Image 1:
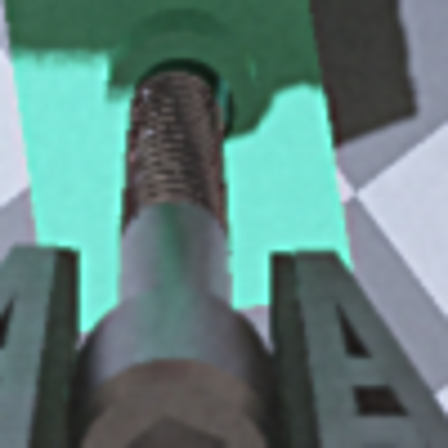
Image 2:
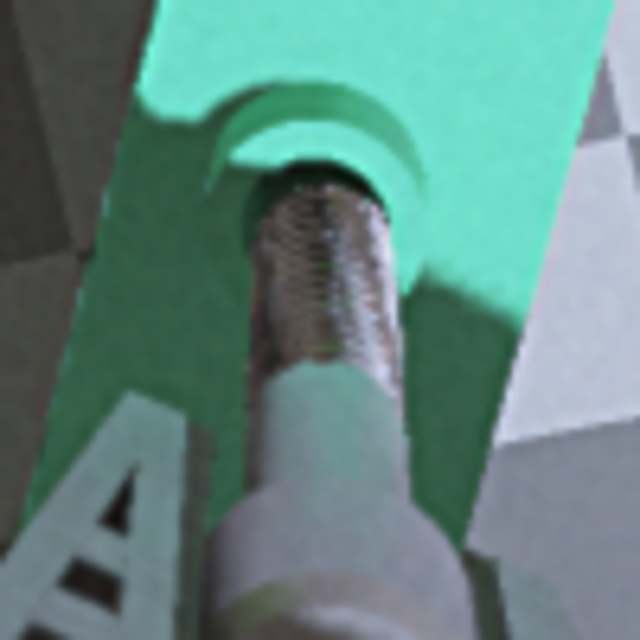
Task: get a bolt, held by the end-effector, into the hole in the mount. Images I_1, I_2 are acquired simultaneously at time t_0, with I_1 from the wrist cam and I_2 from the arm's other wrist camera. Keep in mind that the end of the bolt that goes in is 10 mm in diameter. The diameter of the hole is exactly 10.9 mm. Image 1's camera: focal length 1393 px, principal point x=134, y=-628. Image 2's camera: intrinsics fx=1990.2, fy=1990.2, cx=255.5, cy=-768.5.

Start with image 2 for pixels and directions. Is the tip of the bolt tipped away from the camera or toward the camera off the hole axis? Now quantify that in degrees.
away, 3°

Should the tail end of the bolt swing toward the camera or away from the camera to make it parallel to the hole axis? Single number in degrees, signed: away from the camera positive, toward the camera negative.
3

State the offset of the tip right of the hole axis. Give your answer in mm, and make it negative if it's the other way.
0.6
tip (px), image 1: x=174, y=116
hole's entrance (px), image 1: x=182, y=111
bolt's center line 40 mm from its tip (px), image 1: x=174, y=409
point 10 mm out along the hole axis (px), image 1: x=182, y=160
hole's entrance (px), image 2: x=315, y=229
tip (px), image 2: x=323, y=248
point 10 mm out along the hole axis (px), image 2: x=311, y=311
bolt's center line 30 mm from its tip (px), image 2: x=325, y=522
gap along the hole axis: 1.6 mm
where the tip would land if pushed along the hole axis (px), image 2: x=323, y=236
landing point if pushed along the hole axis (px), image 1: x=174, y=109

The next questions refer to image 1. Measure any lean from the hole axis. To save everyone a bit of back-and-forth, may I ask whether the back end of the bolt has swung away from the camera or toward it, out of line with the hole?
Away

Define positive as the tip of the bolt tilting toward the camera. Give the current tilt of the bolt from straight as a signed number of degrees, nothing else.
3
